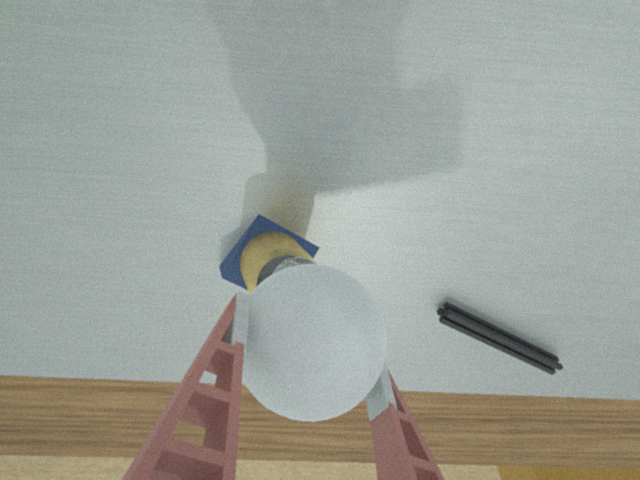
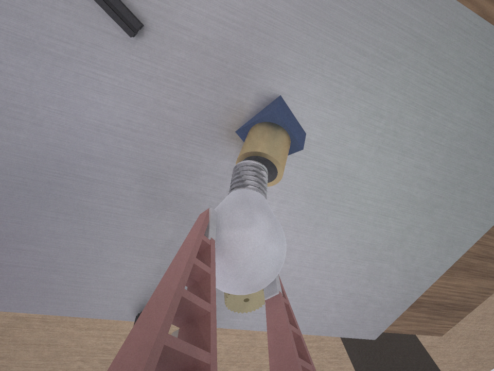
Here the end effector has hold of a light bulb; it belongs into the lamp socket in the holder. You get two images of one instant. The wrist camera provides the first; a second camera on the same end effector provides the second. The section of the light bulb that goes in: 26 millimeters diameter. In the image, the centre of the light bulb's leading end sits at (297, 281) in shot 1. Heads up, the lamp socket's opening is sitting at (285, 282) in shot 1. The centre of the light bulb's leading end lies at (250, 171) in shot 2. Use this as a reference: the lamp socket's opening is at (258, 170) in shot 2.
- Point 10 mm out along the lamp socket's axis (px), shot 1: (289, 289)
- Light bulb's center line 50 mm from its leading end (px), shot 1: (308, 329)
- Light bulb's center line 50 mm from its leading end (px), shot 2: (242, 234)
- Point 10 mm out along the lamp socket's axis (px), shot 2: (255, 180)
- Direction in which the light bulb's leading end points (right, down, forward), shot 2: [0.11, -0.77, 0.62]
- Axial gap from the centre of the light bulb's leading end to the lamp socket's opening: 0.0035 m
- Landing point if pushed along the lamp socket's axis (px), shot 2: (251, 168)
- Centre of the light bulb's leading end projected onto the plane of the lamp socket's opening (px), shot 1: (295, 279)
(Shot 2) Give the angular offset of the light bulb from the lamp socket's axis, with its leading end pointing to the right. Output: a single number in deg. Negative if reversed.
-9.0
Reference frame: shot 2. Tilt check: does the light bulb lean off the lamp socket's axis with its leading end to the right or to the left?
Left
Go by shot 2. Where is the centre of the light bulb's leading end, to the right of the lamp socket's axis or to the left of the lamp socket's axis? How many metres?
Left, 0.0052 m
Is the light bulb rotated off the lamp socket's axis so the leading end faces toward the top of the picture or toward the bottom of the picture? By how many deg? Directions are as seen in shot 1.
Up, 0.8°
